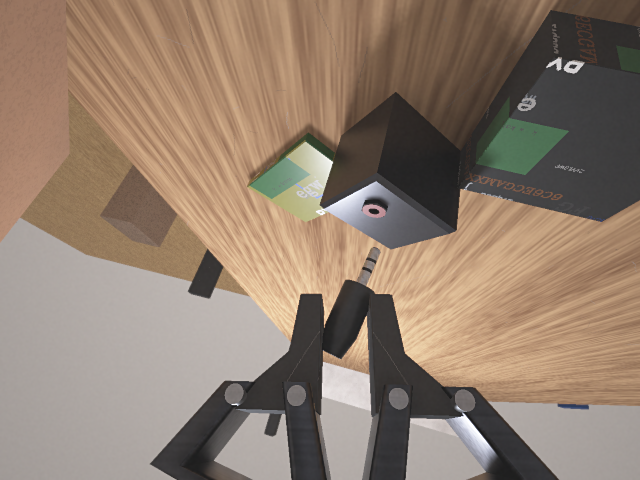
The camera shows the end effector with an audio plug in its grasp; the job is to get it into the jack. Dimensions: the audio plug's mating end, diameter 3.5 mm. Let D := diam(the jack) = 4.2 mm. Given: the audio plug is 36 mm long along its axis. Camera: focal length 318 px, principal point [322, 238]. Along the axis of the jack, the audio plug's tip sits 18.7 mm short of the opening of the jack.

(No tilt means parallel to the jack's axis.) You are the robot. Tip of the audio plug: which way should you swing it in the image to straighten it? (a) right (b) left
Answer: b
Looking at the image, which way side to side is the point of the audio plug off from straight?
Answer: Right
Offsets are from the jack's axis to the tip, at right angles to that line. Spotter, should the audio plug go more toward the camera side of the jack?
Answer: No
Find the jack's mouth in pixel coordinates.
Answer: [373, 211]
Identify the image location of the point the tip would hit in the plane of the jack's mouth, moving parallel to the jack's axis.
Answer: [386, 202]
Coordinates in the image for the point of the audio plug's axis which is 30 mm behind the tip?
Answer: [339, 335]
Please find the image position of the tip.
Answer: [376, 248]
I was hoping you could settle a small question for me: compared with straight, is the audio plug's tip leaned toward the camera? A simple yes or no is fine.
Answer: Yes
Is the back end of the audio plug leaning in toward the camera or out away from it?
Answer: away
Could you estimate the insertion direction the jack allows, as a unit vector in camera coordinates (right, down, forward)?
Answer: [0.26, -0.87, 0.42]
